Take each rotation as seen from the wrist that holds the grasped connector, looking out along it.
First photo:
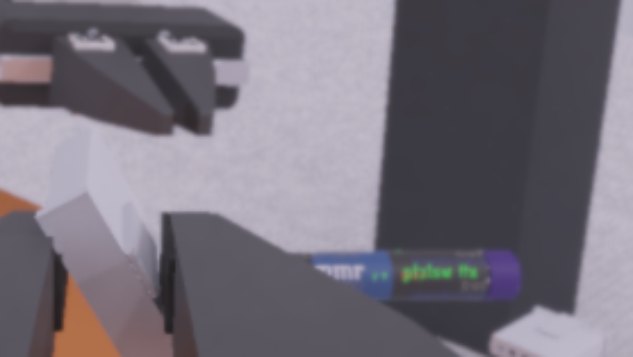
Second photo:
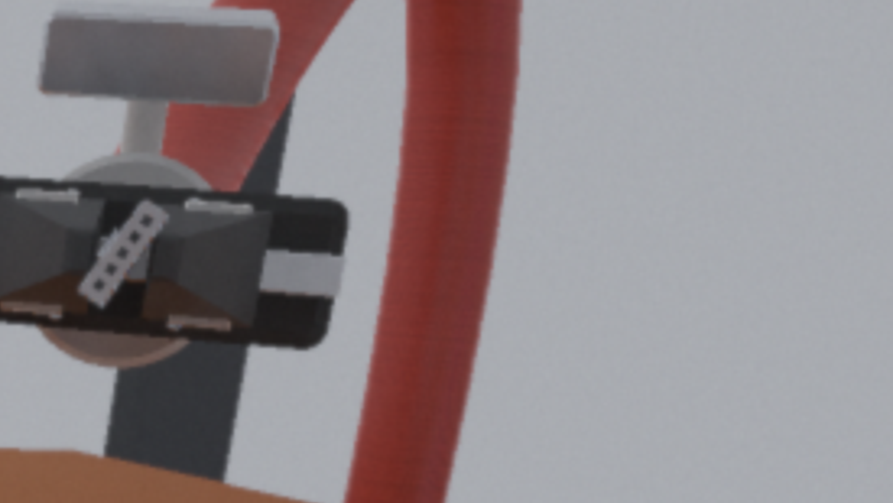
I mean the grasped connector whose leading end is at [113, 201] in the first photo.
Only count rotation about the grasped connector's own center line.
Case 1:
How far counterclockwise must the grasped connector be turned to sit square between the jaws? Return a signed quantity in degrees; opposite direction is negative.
-29

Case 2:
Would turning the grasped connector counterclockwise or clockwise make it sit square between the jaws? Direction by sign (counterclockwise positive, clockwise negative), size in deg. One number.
-29
